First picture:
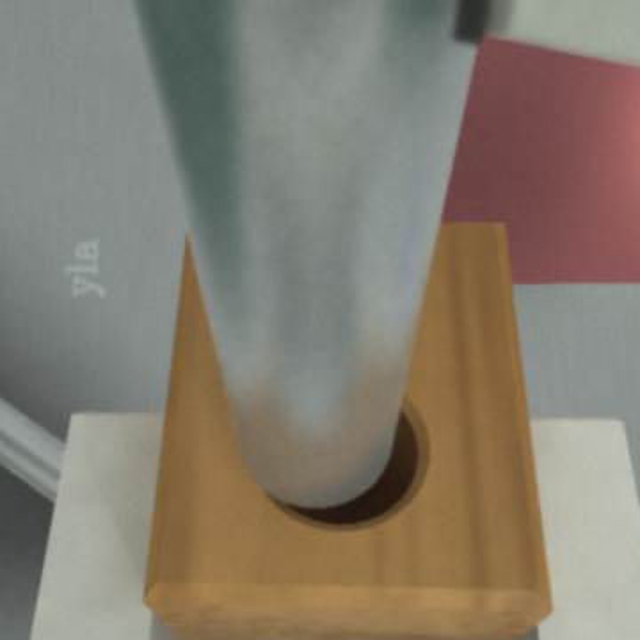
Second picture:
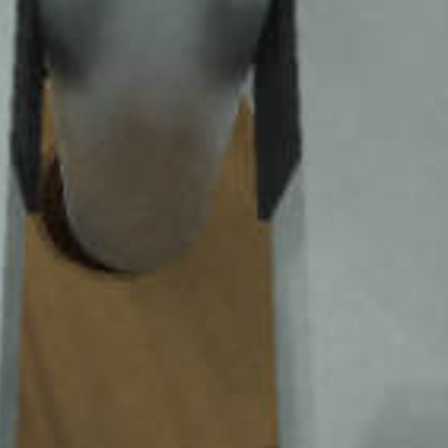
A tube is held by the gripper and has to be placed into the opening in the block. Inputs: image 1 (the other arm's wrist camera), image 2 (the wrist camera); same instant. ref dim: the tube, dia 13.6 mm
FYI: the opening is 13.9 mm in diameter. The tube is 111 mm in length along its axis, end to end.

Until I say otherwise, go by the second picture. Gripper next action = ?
Shift the tube 2.4 mm left. Then guide it straight in.
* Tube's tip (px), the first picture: [315, 435]
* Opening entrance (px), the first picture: [340, 445]
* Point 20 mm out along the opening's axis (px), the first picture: [348, 313]
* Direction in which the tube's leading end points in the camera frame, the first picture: [0.04, 0.44, 0.90]
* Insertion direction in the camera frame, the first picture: [0.04, 0.44, 0.90]
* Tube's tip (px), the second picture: [136, 200]
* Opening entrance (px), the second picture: [111, 198]
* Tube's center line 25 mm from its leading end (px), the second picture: [141, 127]
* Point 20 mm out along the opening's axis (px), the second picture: [111, 144]
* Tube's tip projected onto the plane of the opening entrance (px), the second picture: [136, 200]
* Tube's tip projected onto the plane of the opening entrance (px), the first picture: [315, 436]
